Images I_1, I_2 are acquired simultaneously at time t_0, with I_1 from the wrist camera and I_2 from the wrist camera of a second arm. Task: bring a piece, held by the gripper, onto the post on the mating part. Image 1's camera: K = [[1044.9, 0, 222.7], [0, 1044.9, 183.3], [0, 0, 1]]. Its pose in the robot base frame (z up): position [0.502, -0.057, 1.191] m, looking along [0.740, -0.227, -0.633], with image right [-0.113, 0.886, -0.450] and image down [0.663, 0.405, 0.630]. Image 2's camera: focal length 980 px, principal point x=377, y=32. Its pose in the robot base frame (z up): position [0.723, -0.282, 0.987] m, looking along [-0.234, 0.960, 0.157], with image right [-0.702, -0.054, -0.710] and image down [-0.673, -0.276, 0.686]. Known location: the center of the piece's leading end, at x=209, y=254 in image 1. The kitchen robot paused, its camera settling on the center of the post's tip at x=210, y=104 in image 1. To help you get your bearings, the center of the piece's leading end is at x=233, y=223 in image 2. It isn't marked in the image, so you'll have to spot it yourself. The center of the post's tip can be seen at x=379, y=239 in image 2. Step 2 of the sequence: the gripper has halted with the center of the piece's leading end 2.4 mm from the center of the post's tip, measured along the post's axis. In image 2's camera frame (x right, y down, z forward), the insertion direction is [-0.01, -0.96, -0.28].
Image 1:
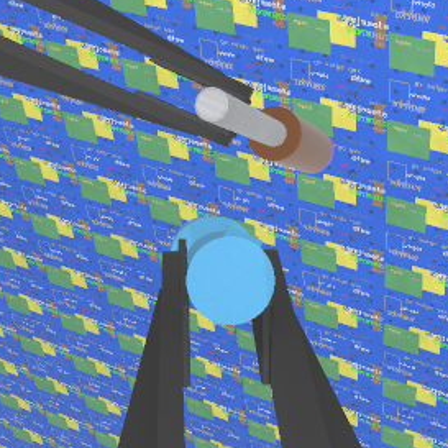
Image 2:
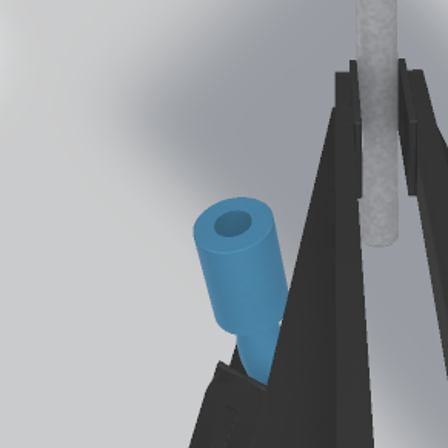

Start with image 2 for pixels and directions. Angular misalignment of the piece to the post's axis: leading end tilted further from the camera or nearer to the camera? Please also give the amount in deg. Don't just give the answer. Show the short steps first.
Leading end at x=233, y=223
30 mm back along its center line: x=257, y=326
If it were straight, that would be at x=240, y=353
The difference has a component of 21.2 px further from the camera
At about 2.72 px/mm, that's 21.2 / 2.72 = 7.8 mm
Its back end leans asin(7.8 / 30) = 15° that way, so its leading end points nearer to the camera
=> Nearer, 15°

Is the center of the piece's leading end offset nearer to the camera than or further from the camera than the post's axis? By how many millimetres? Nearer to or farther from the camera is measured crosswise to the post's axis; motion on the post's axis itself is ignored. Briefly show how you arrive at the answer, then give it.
Image 2: leading end at x=233, y=223, post at x=379, y=239
Image 1: leading end at x=209, y=254, post at x=210, y=104
Let g be the gap along the axis, d the offset away from image 2's camera, and s the offset to the right in image 2
s ≈ -28.1 mm
In image 2 it looks -3.5 mm out along the axis: 0.88 g - 0.47 d - 0.04 s = -3.5
In image 1 it looks -12.7 mm out along the axis: 0.27 g - 0.96 d - 0.01 s = -12.7
Solving: g = 2.3 mm, d = 14.2 mm
=> Further, 14.2 mm

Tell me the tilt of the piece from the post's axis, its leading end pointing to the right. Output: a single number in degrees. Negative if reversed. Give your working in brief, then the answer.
Leading end at x=233, y=223
30 mm back along its center line: x=257, y=326
If it were straight, that would be at x=240, y=353
The difference has a component of 15.5 px to the right
At about 4.75 px/mm, that's 15.5 / 4.75 = 3.3 mm
Its back end leans asin(3.3 / 30) = 6° that way, so its leading end points to the left
=> -6
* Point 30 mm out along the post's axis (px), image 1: x=170, y=85
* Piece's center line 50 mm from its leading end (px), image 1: x=221, y=269
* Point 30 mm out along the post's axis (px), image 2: x=380, y=377
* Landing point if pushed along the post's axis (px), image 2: x=232, y=212
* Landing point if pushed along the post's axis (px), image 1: x=211, y=254

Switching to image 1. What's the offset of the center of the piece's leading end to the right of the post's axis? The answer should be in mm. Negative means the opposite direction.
+0.3
